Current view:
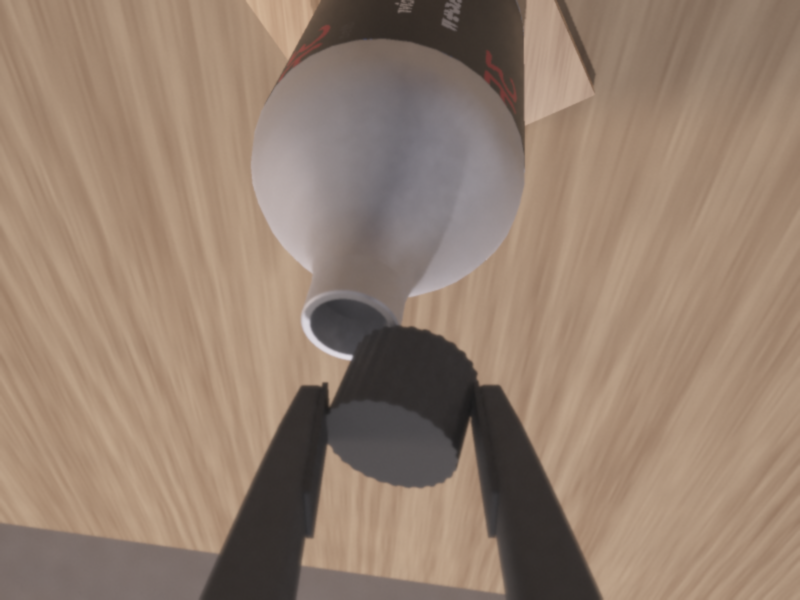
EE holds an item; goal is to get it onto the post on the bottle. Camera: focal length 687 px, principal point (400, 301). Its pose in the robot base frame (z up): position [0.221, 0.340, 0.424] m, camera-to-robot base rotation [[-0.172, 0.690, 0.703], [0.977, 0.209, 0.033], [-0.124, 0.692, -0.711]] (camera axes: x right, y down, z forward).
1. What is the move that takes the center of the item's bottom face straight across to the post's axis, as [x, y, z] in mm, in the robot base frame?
[-5.9, -13.9, 0.0]
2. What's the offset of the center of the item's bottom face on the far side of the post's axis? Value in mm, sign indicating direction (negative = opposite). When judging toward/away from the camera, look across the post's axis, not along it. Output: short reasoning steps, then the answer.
Leading end at (415, 371), post at (349, 328)
Gap along the axis ≈ 2.0 mm
Pushed straight on, it lands at (416, 363)
Its miss has a component of 21.9 px away from the camera
Scale that way ≈ 3.49 px/mm
Offset = 21.9 / 3.49 = 6.3 mm
Answer: 6.3
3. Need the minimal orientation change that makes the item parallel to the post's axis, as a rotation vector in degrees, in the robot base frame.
[-9, -1, 0]
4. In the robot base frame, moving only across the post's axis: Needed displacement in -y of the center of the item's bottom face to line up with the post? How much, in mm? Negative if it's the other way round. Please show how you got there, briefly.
Move right ≈ -13.8 mm, along [-0.03, 1.00, 0.00]
Move away from the camera ≈ -6.3 mm, along [1.00, 0.03, 0.00]
y: -13.8 × 1.0 + -6.3 × 0.03 = -14.0 mm
Answer: 14.0
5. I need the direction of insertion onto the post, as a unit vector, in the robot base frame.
[0.00, 0.00, -1.00]
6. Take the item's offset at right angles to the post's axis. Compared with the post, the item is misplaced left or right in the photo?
Right
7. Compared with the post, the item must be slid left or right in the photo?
Left
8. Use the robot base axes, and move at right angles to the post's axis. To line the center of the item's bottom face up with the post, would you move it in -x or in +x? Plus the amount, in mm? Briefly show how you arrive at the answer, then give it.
Move right ≈ -13.8 mm, along [-0.03, 1.00, 0.00]
Move away from the camera ≈ -6.3 mm, along [1.00, 0.03, 0.00]
x: -13.8 × -0.03 + -6.3 × 1.0 = -5.9 mm
Answer: 5.9 mm -x
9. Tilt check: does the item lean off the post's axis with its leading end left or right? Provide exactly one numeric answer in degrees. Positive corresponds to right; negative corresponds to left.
9
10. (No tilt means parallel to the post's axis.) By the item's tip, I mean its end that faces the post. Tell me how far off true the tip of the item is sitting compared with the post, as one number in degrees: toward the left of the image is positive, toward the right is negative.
-9°
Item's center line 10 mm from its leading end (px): (401, 412)
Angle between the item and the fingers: 23 deg
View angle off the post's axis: 48 deg
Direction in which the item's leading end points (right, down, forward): [0.28, -0.66, 0.70]
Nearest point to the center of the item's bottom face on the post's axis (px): (347, 336)
